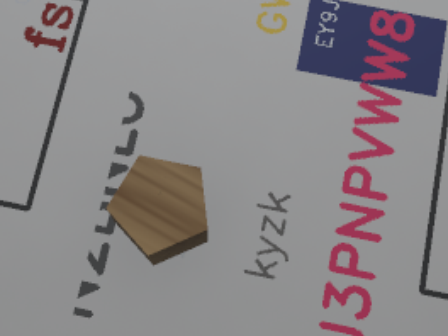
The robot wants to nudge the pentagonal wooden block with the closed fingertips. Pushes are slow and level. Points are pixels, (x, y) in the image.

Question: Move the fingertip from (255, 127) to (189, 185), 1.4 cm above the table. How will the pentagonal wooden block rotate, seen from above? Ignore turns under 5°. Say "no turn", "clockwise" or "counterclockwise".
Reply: no turn
